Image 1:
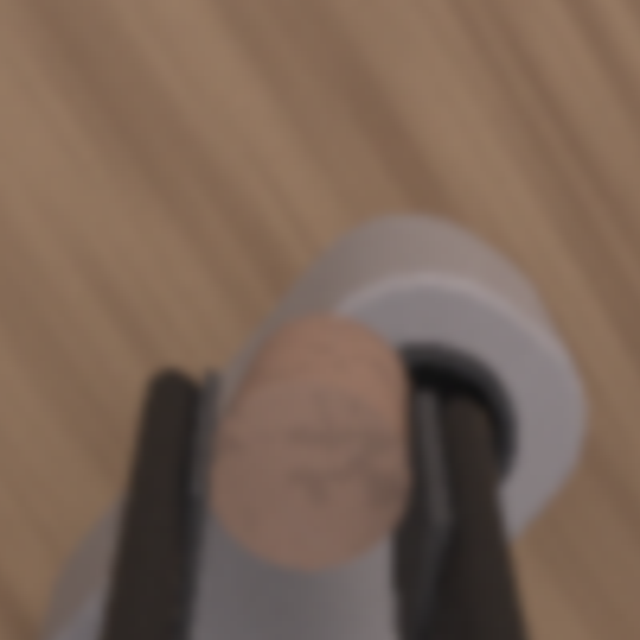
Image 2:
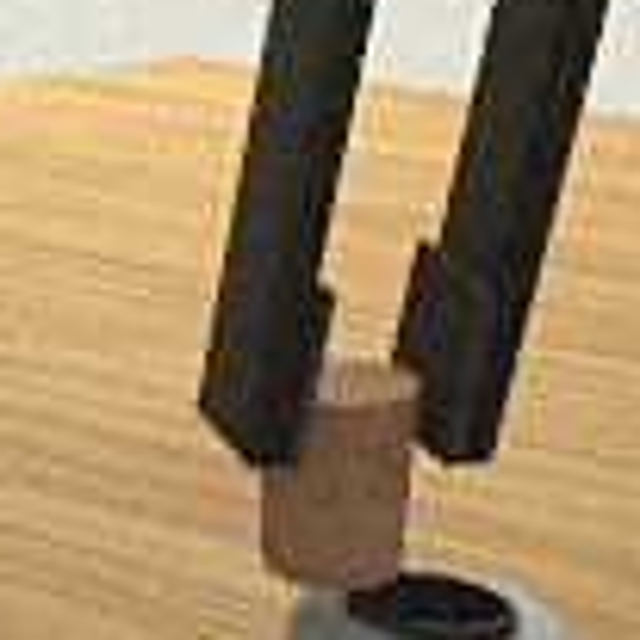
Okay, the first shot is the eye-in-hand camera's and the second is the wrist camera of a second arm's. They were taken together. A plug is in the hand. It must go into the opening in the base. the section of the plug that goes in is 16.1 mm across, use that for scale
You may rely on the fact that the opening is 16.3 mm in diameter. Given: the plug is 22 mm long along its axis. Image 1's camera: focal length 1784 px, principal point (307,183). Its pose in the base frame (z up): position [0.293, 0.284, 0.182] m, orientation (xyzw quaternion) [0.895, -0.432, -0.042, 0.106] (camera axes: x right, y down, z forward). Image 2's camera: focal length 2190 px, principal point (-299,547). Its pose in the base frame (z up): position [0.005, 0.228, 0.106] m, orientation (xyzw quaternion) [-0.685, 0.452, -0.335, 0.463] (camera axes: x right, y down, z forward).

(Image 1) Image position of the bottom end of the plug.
(326,389)

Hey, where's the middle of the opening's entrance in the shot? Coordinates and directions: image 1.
(422,440)

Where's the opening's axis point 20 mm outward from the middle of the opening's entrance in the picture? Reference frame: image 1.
(441,524)

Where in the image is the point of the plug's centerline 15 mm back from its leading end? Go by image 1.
(313,445)

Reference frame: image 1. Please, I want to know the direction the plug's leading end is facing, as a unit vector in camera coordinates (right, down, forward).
[0.08, -0.22, 0.97]

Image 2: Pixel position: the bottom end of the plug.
(331,564)

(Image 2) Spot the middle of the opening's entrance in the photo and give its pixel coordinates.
(432,599)

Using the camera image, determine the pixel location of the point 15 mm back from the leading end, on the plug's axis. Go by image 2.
(337,441)

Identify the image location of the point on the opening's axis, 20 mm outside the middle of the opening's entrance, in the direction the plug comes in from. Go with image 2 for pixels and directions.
(460,432)

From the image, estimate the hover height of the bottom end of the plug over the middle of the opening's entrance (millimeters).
2.6

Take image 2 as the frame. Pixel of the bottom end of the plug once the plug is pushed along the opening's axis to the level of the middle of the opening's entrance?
(328,585)

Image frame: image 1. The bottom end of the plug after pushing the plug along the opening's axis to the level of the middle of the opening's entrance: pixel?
(325,380)

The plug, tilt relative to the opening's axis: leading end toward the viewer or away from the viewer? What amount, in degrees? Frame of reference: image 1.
1° away

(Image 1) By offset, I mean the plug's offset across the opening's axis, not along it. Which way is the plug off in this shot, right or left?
It's off to the left.

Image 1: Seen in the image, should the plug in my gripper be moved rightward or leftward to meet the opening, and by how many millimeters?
Rightward, 8.5 mm

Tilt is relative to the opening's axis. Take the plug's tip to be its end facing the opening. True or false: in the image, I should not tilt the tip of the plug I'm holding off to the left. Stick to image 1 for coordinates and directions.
False

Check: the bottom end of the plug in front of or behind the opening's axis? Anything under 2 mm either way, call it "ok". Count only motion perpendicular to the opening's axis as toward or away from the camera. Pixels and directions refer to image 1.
in front

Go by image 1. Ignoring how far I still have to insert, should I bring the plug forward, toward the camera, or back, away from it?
I should bring it back.

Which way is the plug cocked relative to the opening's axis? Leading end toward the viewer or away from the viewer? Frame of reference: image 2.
away
